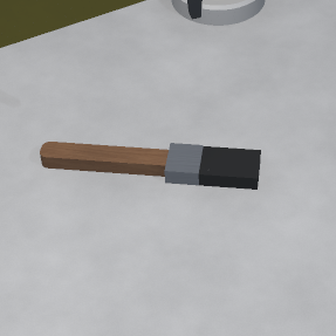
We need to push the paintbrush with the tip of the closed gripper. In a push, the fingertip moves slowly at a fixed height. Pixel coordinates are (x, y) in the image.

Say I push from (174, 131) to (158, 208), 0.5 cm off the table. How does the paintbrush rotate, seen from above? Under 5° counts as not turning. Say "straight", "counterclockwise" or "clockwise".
clockwise
